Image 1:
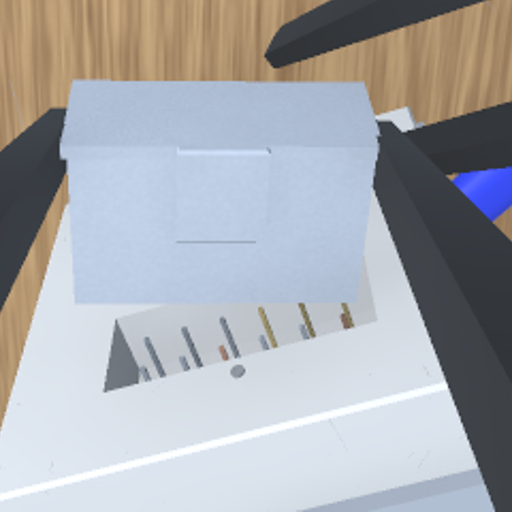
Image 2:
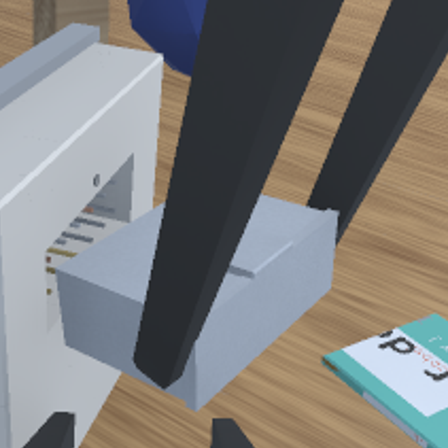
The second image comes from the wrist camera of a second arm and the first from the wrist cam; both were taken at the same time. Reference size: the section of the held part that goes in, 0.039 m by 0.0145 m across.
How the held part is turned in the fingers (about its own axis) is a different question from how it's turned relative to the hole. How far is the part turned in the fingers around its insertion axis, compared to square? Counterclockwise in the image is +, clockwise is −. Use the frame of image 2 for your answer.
3.2°
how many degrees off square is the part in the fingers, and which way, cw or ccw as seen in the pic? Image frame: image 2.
3.2° ccw
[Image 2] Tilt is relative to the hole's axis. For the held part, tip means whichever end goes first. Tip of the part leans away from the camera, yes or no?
Yes
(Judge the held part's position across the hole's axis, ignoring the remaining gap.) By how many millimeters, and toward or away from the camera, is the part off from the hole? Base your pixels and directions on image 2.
2.2 mm away from the camera.
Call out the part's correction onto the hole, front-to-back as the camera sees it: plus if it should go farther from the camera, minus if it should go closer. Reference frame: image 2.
-2.2 mm
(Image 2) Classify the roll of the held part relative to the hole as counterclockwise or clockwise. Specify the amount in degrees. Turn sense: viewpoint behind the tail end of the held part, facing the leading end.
counterclockwise, 1.7°
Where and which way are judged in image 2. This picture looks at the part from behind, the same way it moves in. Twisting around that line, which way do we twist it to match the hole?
Clockwise.
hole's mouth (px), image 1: [237, 319]
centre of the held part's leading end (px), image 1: [215, 267]
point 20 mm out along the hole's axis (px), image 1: [192, 208]
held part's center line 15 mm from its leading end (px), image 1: [218, 185]
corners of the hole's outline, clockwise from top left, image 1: [115, 318], [363, 251], [377, 321], [103, 392]
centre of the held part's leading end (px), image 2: [137, 256]
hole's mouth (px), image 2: [94, 235]
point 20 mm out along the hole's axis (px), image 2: [206, 260]
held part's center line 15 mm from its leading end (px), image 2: [208, 281]
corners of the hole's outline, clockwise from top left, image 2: [134, 151], [130, 223], [47, 334], [45, 251]
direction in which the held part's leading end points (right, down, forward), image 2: [-0.78, -0.32, 0.53]
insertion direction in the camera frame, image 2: [-0.95, -0.23, 0.21]
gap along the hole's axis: 7.7 mm
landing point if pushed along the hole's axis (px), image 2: [95, 246]
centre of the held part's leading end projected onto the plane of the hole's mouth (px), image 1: [232, 308]
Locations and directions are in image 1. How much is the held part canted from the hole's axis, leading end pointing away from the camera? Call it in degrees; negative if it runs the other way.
11.3
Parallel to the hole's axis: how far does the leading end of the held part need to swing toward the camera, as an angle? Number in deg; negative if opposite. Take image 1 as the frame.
11.3
